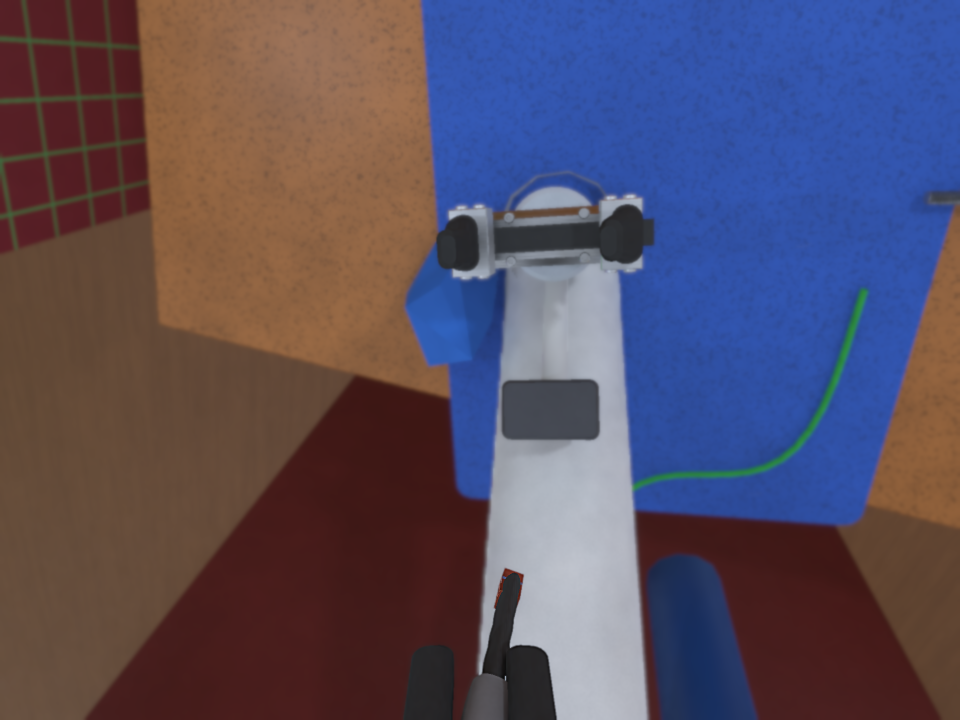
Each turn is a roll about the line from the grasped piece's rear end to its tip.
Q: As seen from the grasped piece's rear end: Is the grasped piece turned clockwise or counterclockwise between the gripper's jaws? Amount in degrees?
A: clockwise, 16°
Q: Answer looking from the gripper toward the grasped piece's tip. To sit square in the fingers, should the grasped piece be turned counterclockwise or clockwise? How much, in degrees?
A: counterclockwise, 16°
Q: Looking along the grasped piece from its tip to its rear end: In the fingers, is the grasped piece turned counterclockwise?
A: yes
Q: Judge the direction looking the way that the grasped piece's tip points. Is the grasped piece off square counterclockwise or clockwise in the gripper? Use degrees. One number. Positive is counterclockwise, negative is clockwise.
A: -16
